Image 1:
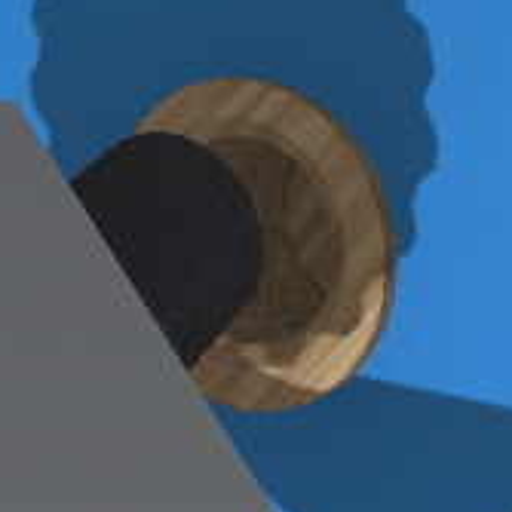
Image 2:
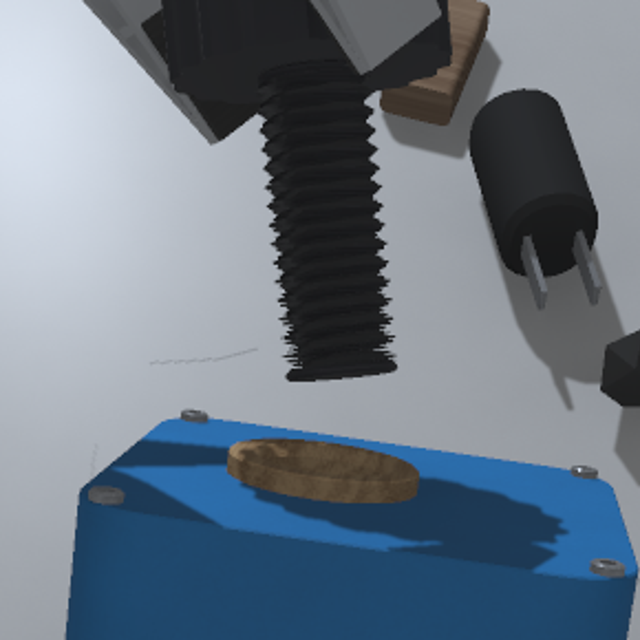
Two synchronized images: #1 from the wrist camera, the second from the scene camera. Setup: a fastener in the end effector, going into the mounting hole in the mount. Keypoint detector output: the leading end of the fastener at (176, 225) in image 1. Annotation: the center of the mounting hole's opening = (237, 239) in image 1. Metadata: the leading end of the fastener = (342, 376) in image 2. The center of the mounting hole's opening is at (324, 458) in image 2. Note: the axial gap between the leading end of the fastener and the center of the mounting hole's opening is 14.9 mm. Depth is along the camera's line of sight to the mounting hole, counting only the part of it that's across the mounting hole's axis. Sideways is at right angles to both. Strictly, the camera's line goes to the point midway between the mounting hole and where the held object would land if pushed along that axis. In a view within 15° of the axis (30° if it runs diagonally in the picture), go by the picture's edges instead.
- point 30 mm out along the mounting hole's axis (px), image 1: (97, 261)
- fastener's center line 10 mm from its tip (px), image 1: (134, 264)
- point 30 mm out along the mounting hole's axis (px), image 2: (346, 286)
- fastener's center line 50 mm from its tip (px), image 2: (312, 81)
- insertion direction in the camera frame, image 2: [-0.13, 0.97, 0.22]
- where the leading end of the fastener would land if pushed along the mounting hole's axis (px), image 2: (331, 461)
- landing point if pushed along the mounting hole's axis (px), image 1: (240, 216)
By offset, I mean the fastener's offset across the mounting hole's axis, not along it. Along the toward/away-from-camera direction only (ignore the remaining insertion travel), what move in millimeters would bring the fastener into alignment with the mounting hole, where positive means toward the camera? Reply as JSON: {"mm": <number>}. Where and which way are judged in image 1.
{"mm": -1}
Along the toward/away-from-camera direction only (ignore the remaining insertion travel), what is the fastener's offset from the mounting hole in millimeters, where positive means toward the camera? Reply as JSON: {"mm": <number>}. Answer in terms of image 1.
{"mm": 1}
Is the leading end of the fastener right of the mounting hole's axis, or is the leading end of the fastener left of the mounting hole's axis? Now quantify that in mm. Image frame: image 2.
right, 1 mm
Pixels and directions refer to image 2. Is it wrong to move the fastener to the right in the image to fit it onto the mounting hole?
Yes
